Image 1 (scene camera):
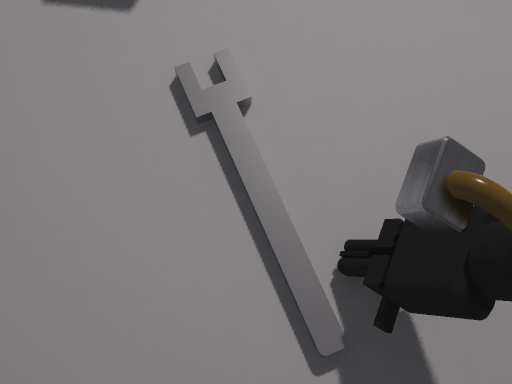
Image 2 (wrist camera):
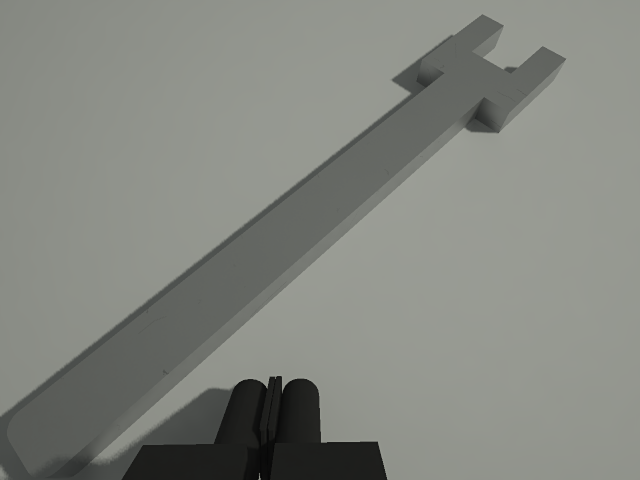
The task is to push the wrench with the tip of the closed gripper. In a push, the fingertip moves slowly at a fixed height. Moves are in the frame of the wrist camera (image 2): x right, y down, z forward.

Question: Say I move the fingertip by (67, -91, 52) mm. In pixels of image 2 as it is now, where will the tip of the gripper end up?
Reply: (452, 131)

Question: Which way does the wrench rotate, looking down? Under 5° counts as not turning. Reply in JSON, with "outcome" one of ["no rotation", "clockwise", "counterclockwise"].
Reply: {"outcome": "no rotation"}

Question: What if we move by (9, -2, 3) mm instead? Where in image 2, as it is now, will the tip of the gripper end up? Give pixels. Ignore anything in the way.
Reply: (306, 389)

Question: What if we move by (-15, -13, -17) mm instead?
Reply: (209, 375)

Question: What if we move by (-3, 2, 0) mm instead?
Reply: (264, 409)
